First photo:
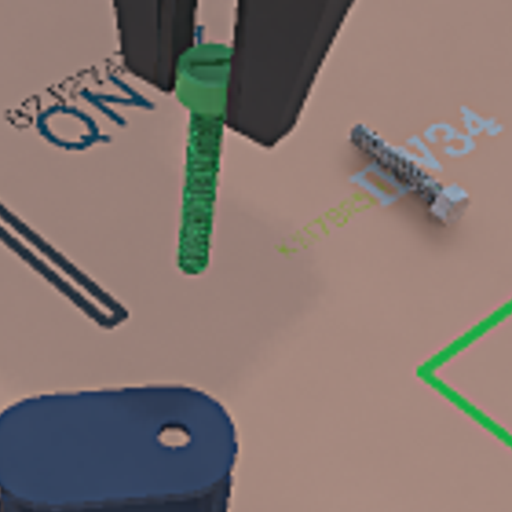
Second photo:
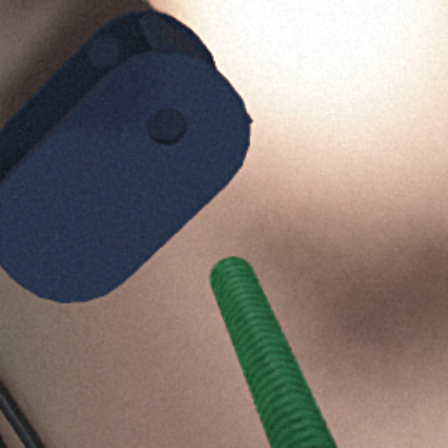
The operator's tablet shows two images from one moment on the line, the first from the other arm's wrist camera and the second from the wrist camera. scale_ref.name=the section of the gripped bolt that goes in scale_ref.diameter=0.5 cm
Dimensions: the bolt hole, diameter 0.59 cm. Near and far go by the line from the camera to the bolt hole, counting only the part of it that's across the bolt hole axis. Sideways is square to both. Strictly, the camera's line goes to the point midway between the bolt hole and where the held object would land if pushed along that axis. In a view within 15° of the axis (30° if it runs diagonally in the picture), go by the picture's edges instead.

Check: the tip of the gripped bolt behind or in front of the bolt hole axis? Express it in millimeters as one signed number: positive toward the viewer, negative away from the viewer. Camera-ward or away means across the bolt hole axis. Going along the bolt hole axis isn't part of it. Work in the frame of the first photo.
0.2
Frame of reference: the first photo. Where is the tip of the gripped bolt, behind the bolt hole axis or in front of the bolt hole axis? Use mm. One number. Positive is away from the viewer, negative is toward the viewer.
-0.2
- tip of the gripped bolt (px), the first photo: (192, 264)
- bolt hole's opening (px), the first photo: (174, 434)
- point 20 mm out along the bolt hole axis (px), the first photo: (181, 360)
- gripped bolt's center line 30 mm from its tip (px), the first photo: (207, 110)
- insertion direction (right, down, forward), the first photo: [-0.01, 0.56, 0.83]
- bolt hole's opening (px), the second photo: (167, 126)
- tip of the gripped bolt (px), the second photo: (231, 276)
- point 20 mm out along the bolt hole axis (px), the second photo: (191, 183)
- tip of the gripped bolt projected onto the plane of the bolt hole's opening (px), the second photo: (168, 127)
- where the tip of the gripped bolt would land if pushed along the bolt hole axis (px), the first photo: (174, 435)
